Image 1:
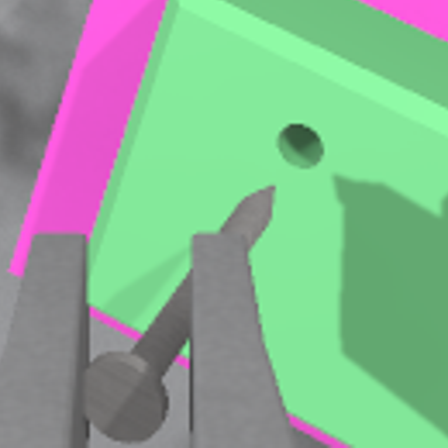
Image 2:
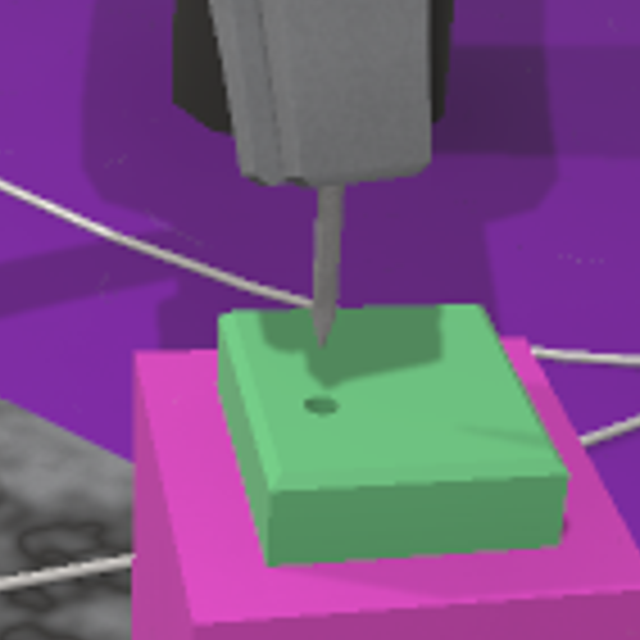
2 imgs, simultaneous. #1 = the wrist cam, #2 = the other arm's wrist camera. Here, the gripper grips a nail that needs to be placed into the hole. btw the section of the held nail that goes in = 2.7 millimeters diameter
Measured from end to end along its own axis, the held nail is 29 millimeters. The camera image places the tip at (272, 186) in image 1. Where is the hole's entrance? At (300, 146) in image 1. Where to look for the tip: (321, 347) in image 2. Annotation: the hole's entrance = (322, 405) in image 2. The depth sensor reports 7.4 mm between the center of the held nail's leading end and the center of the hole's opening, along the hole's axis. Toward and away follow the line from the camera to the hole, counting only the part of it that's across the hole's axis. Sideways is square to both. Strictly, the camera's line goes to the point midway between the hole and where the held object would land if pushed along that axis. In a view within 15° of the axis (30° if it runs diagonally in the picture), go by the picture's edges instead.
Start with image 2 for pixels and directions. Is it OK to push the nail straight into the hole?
Yes. It's lined up and straight, so slide it straight in.
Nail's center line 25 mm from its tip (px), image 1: (144, 368)
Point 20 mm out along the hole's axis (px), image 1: (209, 275)
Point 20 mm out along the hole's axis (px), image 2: (332, 245)
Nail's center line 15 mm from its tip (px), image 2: (329, 224)
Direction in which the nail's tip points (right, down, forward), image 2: [-0.11, 0.85, 0.52]
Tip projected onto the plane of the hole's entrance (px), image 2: (317, 404)
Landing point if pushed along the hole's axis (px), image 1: (303, 142)
